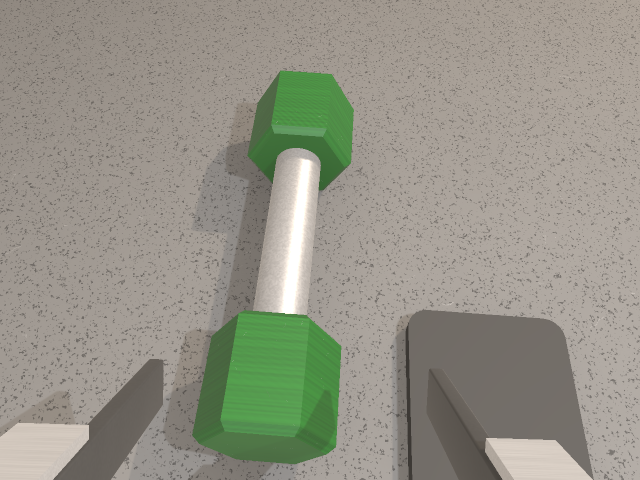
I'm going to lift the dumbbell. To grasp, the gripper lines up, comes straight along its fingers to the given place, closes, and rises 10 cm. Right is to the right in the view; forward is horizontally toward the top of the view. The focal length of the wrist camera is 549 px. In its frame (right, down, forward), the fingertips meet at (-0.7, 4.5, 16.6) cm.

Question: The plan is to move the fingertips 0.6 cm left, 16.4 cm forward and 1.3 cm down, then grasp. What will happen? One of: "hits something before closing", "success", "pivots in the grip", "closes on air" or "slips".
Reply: closes on air
